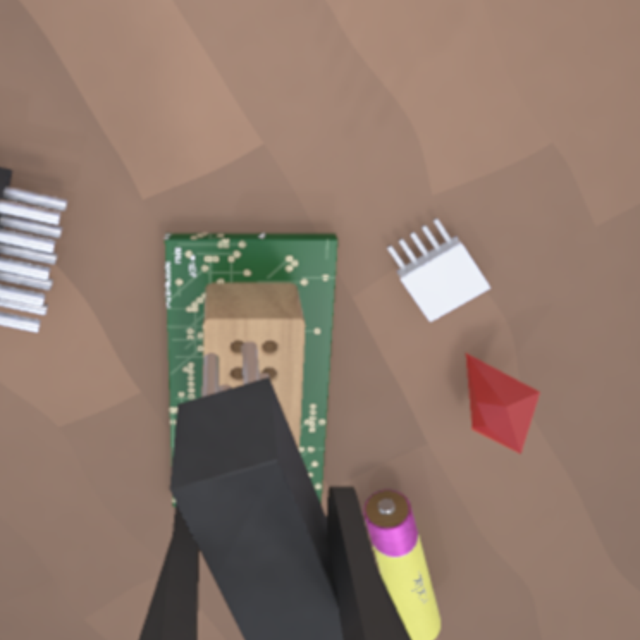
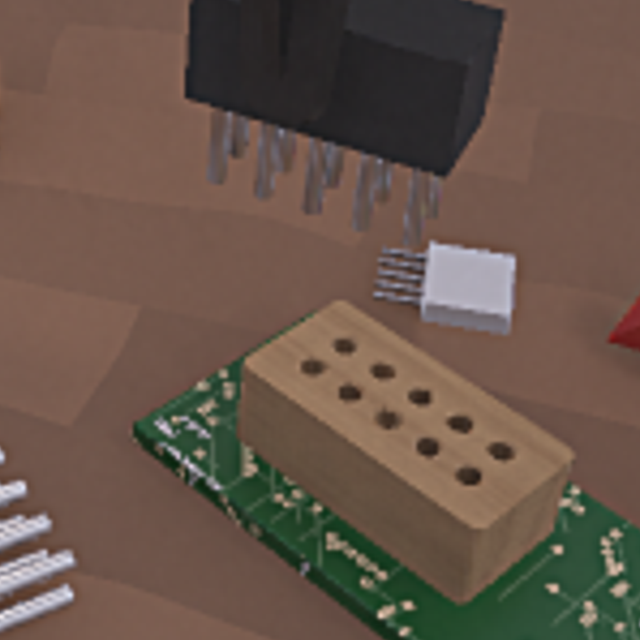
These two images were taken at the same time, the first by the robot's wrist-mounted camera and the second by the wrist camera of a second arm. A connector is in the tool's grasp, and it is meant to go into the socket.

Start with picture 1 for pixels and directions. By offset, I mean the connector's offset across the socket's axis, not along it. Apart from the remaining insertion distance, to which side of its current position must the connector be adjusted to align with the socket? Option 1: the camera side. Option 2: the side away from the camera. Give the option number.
2
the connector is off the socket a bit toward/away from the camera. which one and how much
toward, 21.3 mm
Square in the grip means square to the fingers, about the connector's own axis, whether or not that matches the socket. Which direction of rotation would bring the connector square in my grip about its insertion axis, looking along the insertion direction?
Clockwise
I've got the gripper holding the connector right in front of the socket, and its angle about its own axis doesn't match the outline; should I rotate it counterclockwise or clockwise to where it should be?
Rotate it 20° clockwise.
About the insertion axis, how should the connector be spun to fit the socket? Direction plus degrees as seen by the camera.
CW 20°
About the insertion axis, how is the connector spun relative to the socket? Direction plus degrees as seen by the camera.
CCW 20°
